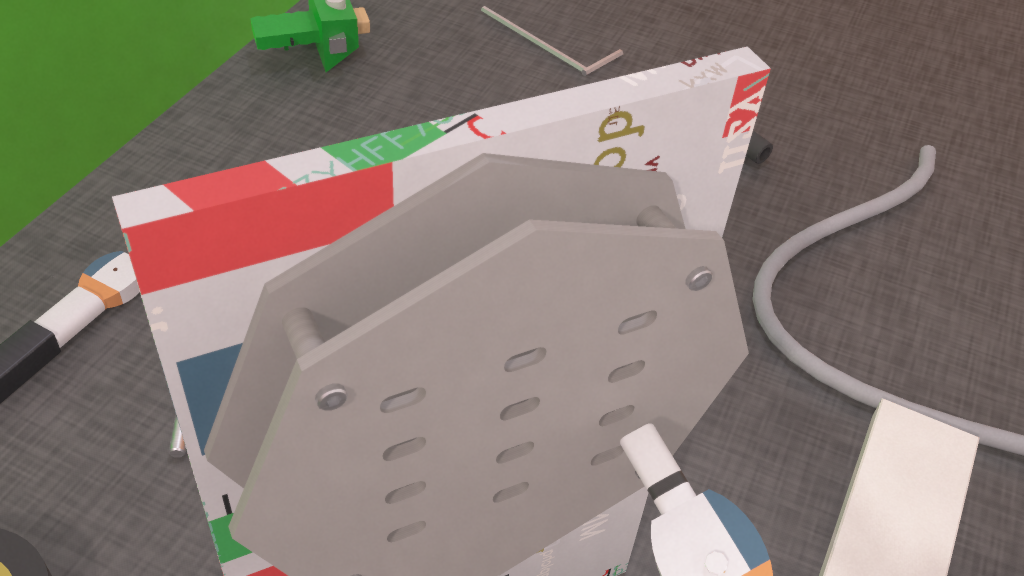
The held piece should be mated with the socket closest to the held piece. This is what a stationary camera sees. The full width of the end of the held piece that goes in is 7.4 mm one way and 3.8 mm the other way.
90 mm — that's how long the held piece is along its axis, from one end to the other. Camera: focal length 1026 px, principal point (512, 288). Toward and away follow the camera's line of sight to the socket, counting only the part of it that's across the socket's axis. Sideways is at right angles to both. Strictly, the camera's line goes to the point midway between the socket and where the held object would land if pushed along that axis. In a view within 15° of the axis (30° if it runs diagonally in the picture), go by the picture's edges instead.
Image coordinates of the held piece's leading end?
(636, 433)
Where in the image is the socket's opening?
(616, 415)
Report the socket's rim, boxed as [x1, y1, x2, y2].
[598, 405, 634, 426]
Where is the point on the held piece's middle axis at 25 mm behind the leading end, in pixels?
(704, 547)
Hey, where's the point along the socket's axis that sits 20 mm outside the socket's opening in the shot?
(670, 497)
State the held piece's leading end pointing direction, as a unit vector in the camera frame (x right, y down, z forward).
[-0.44, -0.77, 0.46]
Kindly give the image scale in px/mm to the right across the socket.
5.2
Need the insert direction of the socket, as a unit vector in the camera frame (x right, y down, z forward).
[-0.43, -0.67, 0.60]
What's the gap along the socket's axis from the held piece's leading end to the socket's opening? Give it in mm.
4.3 mm
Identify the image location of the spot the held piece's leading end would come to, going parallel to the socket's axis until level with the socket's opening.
(625, 416)
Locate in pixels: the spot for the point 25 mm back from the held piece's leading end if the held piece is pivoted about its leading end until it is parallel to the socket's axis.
(706, 539)
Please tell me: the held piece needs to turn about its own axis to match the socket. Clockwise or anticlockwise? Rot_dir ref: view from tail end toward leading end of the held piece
Clockwise
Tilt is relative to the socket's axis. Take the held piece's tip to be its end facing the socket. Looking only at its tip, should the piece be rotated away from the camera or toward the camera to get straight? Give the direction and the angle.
Away from the camera, 9.6°
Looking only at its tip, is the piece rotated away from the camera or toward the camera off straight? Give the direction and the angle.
Toward the camera, 9.6°
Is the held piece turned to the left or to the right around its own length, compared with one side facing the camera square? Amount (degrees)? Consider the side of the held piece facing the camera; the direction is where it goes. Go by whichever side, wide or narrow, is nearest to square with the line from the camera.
Right, 5.9°
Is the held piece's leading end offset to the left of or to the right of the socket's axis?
Right
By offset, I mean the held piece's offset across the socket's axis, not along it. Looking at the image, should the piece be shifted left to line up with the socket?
Yes
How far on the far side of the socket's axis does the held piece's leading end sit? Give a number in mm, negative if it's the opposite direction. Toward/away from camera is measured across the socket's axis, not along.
2.1
